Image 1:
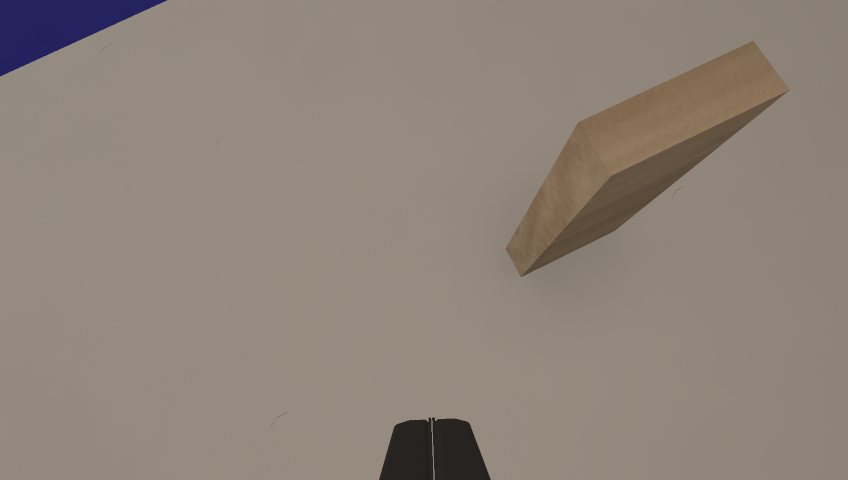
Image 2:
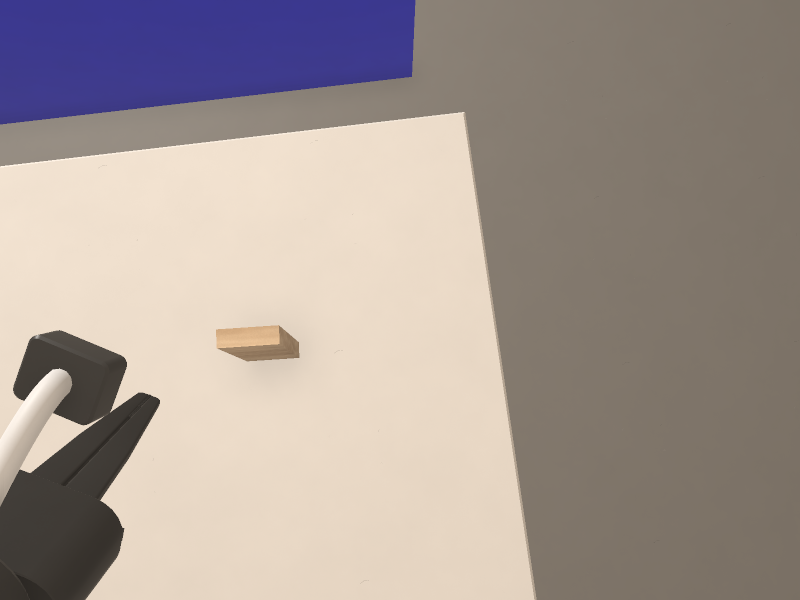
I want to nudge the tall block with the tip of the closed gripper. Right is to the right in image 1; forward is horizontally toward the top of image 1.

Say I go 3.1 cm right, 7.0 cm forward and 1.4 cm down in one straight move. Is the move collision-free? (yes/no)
no
